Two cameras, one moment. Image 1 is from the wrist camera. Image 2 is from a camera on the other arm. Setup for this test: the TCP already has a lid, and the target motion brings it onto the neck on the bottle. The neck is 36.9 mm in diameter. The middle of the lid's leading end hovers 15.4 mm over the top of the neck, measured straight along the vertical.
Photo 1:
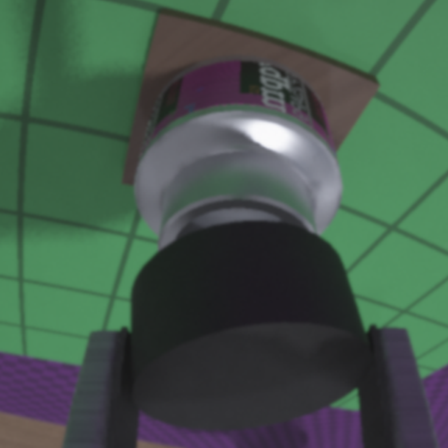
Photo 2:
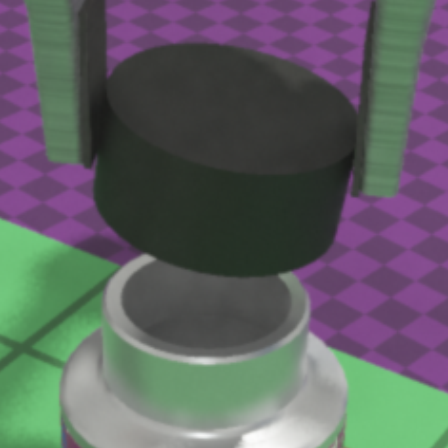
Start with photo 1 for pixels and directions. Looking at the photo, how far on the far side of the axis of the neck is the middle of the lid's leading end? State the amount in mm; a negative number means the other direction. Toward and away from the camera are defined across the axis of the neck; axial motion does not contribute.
-6

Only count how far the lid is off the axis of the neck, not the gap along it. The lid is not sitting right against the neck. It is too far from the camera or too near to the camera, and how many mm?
Too near to the camera, by 6 mm.

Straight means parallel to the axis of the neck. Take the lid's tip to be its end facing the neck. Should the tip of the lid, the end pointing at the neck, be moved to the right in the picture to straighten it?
Yes

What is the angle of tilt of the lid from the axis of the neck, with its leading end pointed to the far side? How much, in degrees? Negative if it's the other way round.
0.9
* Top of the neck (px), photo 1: [237, 255]
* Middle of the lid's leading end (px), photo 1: [239, 296]
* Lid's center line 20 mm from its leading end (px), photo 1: [254, 388]
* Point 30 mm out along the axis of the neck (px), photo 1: [237, 375]
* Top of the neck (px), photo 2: [206, 298]
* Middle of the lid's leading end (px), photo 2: [216, 206]
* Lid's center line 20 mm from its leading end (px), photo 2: [235, 105]
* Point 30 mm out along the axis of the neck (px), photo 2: [210, 149]
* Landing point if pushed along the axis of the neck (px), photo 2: [214, 280]
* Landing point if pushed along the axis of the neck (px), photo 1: [239, 238]
